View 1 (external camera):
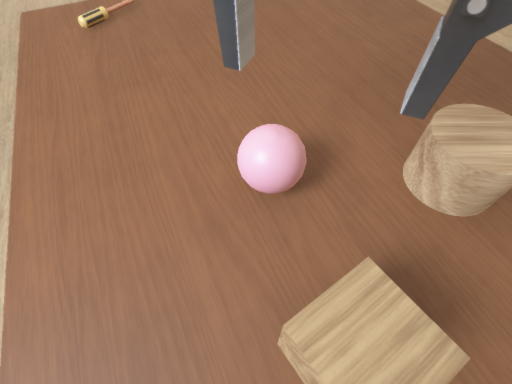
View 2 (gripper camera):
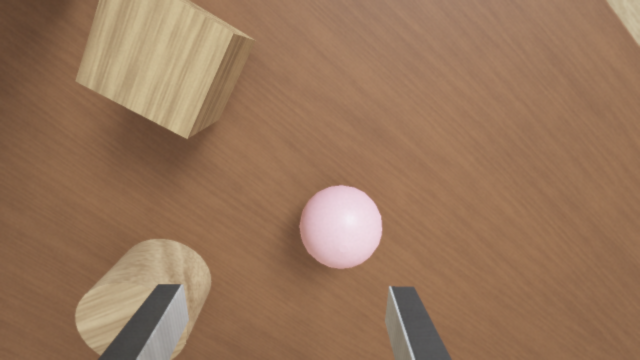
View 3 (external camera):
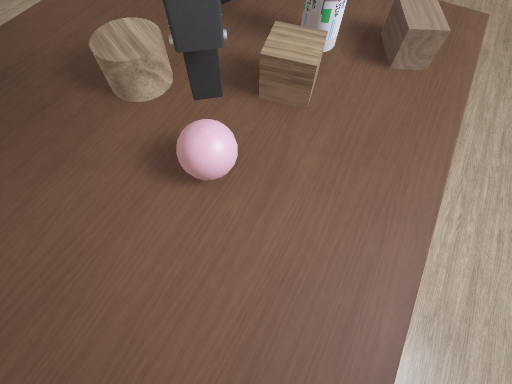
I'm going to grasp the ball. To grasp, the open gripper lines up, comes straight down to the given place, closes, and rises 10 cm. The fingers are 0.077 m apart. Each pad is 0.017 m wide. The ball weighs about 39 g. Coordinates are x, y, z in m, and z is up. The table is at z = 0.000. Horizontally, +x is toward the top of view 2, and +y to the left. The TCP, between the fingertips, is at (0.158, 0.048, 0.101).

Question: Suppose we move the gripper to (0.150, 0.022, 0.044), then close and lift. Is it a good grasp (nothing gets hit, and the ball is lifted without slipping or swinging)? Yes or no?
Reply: No
